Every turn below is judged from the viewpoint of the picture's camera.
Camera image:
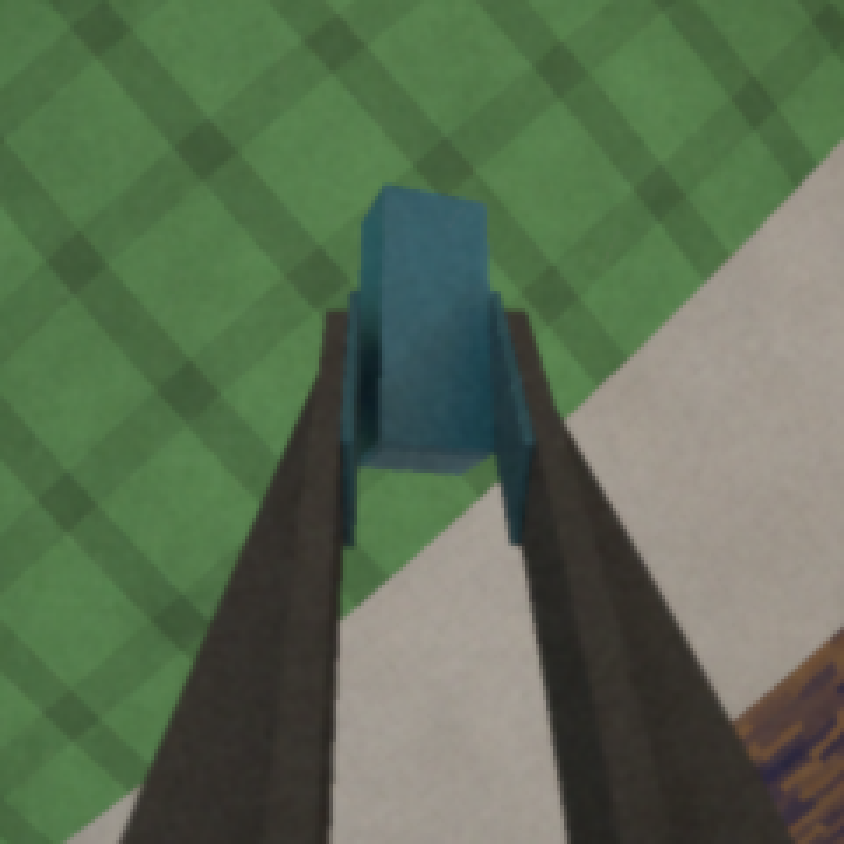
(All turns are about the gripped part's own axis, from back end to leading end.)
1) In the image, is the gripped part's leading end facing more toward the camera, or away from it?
away
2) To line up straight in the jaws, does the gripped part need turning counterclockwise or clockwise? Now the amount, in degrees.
counterclockwise, 17 deg
